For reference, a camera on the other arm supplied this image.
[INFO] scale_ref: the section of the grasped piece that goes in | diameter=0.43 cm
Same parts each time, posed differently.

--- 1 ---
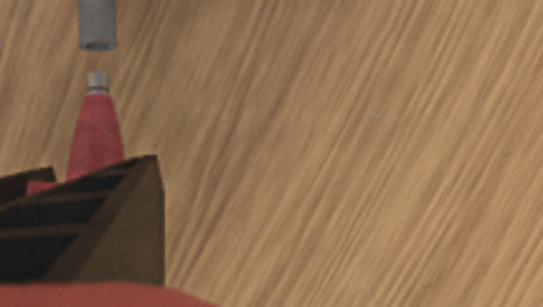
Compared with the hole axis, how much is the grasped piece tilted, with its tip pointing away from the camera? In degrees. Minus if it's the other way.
2

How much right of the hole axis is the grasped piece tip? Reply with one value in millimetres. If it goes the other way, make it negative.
0.0

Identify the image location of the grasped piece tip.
(98, 74)

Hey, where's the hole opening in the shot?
(97, 46)

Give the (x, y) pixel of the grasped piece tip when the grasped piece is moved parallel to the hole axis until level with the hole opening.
(98, 46)

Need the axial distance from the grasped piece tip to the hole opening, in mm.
5.7

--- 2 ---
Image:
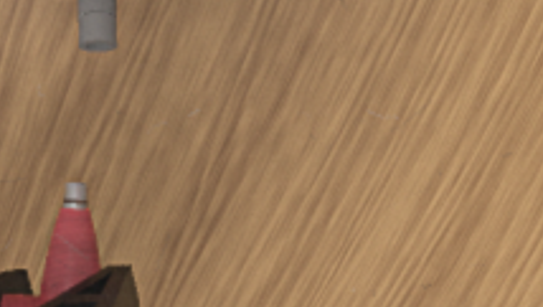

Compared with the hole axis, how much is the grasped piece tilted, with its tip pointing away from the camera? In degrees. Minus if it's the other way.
-10

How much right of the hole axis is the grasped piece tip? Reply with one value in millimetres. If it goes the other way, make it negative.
-4.4

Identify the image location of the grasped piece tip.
(76, 182)

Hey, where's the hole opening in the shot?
(97, 46)

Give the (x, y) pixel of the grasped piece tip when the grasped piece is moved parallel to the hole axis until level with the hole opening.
(74, 41)

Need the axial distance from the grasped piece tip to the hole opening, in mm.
26.8

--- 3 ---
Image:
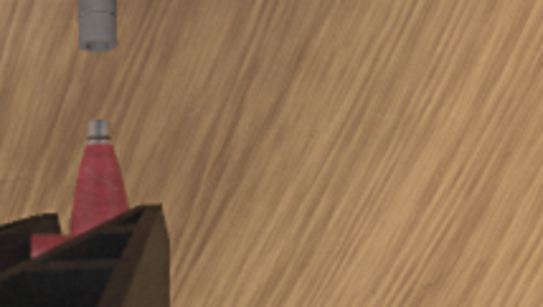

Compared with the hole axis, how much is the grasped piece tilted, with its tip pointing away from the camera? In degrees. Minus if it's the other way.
0

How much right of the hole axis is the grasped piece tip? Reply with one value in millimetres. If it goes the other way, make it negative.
-0.1

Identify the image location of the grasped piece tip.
(98, 122)

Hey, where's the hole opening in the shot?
(97, 46)

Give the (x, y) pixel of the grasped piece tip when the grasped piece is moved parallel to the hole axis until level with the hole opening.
(97, 46)

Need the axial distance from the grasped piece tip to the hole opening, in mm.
14.9

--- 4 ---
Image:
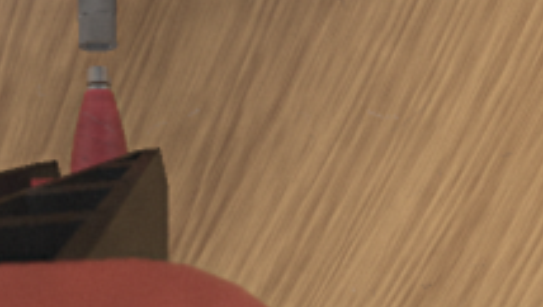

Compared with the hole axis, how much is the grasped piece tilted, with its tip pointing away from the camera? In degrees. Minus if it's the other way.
0

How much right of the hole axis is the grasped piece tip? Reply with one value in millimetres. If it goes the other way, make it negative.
0.0

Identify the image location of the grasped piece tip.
(98, 69)

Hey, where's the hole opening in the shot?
(97, 46)

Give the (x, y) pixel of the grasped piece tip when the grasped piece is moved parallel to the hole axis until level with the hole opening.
(97, 46)

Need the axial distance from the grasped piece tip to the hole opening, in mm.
4.6

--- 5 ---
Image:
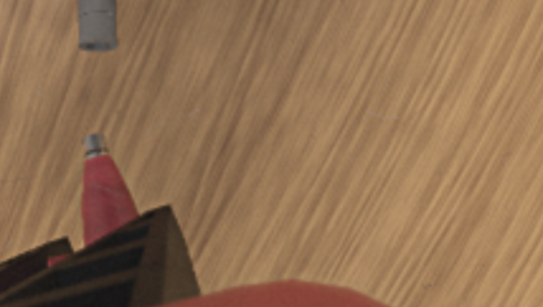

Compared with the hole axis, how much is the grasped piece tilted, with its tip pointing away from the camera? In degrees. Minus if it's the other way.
6

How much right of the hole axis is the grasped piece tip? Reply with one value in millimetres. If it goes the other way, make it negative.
-1.2

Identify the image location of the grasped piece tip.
(93, 137)

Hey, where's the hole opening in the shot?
(97, 46)

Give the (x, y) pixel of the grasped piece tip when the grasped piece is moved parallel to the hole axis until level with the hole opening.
(91, 48)

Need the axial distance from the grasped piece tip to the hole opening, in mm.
17.5

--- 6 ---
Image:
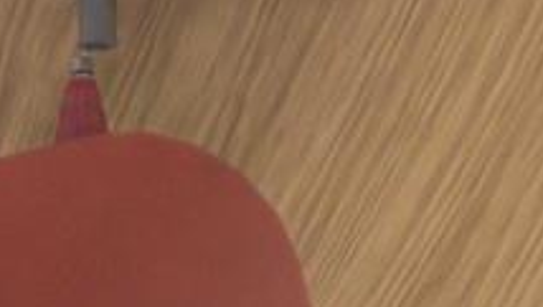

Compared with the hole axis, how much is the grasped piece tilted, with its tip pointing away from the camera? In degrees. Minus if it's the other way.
4

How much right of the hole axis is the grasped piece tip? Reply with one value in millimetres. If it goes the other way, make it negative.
-3.0

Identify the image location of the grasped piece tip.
(82, 59)

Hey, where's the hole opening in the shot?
(97, 46)

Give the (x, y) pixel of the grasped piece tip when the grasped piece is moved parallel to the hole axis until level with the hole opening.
(82, 52)

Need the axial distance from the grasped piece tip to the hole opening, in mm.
1.4

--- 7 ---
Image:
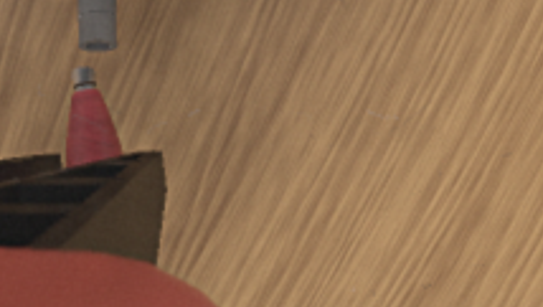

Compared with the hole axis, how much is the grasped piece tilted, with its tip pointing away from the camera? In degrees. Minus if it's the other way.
0

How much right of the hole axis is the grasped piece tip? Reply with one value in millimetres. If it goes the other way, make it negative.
-2.9

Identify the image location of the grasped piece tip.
(82, 70)

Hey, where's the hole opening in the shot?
(97, 46)

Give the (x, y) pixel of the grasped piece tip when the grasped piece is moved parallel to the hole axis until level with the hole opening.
(82, 45)

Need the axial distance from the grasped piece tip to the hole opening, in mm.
4.9

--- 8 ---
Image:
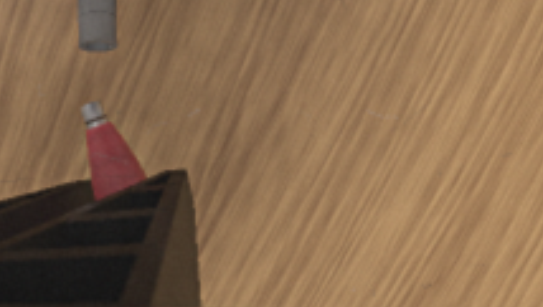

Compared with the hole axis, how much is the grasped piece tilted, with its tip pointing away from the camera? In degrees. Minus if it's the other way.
-9

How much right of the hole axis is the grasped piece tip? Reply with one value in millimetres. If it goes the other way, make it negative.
-1.7

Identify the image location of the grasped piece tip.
(90, 104)

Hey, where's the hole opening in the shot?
(97, 46)

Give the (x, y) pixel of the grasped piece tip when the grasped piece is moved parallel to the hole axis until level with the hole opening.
(89, 51)

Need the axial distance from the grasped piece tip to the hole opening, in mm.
10.6
